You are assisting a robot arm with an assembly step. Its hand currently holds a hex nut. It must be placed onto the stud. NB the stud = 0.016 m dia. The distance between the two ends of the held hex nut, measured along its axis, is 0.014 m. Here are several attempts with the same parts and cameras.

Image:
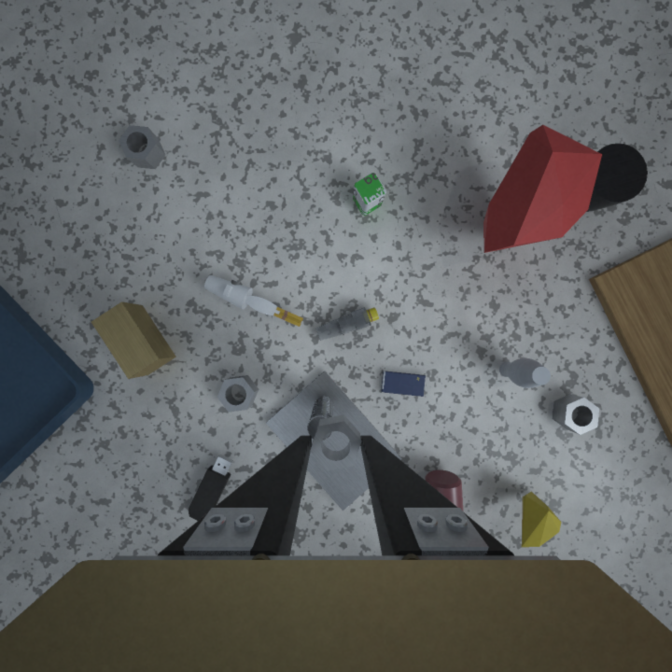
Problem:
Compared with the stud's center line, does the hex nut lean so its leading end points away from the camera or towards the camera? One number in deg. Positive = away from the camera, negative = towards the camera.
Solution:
0
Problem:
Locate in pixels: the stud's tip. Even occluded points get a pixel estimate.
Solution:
[319, 428]
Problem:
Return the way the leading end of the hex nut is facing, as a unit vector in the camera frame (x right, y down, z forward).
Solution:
[0.01, 0.00, 1.00]

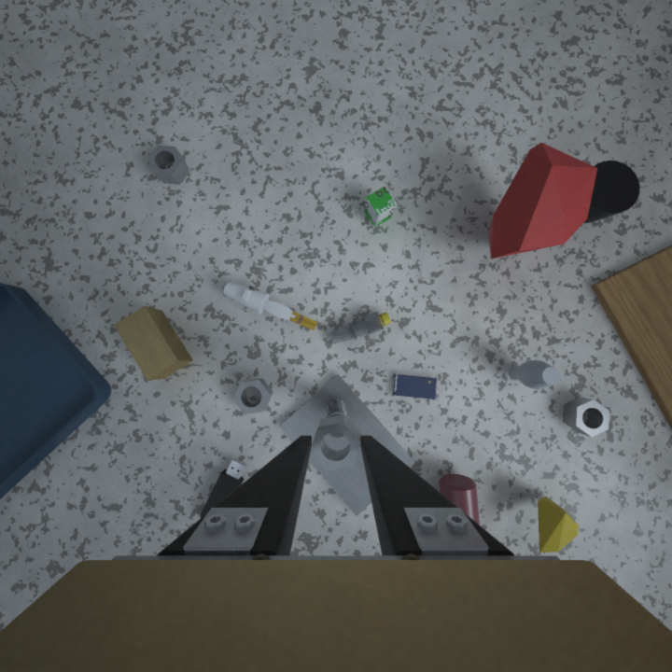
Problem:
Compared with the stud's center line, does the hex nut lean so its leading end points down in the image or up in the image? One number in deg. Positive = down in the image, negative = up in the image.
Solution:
-7
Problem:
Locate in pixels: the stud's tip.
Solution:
[337, 425]
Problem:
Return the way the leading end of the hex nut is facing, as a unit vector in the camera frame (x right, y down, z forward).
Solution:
[0.07, -0.05, 1.00]

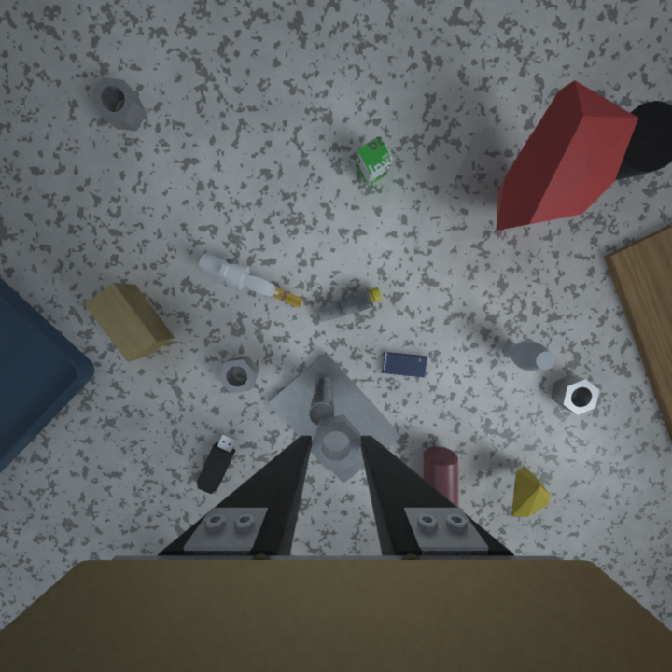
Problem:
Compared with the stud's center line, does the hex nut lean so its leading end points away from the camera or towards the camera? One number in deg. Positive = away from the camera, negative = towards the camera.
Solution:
7
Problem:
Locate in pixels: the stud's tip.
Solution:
[321, 414]
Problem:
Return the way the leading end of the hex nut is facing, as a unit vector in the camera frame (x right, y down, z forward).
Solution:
[0.00, 0.00, 1.00]

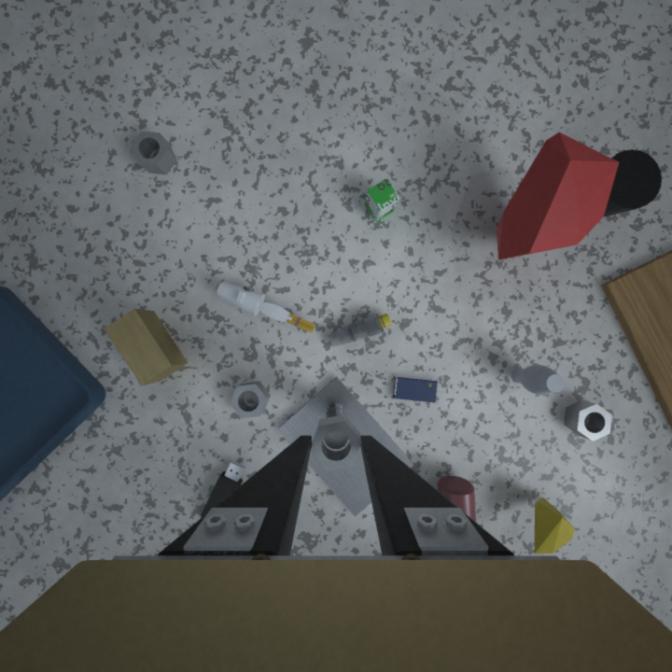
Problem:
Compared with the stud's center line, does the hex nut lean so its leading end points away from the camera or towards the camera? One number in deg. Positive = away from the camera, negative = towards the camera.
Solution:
0
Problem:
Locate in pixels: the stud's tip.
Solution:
[336, 437]
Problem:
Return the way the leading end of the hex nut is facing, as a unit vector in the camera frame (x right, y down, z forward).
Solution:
[0.00, 0.00, 1.00]

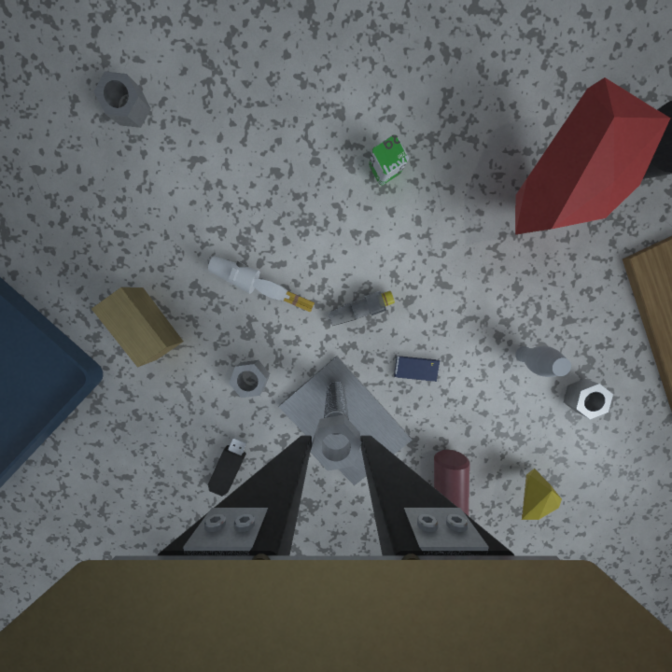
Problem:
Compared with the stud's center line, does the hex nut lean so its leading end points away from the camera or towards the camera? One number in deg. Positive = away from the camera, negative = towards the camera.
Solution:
3
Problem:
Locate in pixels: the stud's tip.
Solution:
[336, 423]
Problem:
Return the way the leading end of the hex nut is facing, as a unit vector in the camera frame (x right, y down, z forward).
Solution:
[0.00, -0.10, 1.00]
